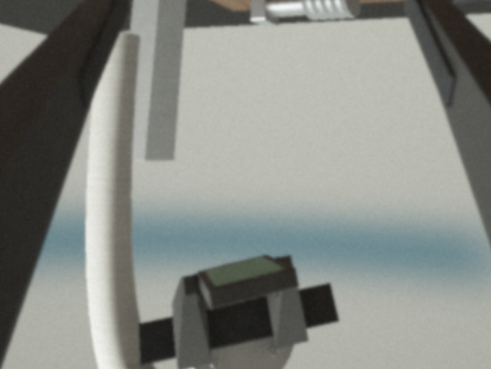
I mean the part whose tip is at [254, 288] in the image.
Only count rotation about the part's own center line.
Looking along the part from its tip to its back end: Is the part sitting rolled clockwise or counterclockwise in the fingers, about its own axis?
counterclockwise
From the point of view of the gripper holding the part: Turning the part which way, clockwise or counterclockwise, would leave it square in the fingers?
counterclockwise
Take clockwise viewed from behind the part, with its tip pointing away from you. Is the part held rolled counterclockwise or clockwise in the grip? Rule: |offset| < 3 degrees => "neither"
neither
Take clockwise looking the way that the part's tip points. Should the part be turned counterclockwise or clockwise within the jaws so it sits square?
counterclockwise
